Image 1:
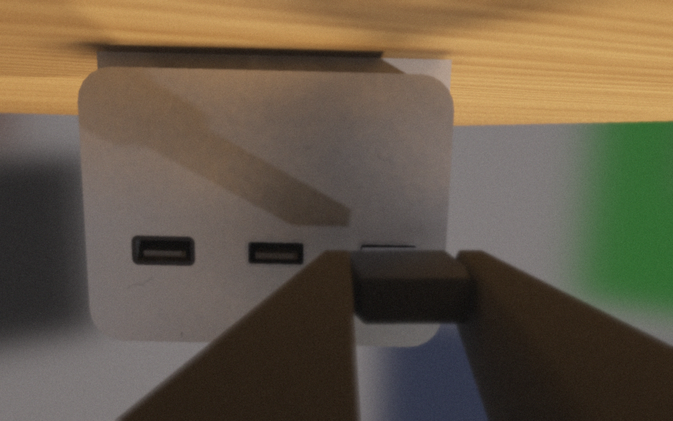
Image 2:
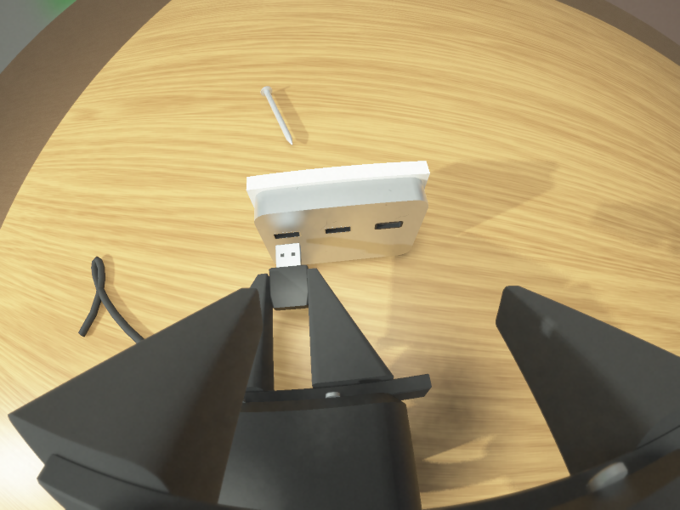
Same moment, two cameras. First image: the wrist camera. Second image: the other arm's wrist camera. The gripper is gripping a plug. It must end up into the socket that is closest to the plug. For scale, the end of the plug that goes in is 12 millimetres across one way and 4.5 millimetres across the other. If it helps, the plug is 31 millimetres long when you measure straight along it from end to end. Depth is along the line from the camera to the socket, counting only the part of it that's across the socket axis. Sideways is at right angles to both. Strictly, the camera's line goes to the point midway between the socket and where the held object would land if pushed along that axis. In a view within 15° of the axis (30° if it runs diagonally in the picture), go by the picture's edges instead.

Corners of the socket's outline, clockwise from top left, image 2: [273, 234], [298, 231], [300, 236], [275, 238]
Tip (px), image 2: [288, 245]
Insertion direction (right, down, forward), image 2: [-0.10, -0.91, 0.40]
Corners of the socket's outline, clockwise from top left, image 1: [360, 244], [416, 245], [415, 267], [360, 266]
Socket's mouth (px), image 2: [286, 235]
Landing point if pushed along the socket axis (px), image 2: [287, 236]
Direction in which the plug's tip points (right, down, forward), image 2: [-0.09, -0.93, 0.34]
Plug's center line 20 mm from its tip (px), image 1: [404, 281]

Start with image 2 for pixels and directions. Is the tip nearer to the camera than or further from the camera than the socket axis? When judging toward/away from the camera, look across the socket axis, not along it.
Further

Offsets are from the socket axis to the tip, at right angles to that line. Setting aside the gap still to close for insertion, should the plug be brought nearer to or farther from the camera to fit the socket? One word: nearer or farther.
nearer

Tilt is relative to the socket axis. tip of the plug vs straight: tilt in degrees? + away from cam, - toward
-3°

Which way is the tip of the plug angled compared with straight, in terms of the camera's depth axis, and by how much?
Toward the camera, 3°
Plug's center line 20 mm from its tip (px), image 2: [290, 284]
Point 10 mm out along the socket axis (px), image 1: [393, 268]
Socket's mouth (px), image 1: [388, 255]
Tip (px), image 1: [389, 257]
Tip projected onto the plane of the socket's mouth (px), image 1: [386, 251]
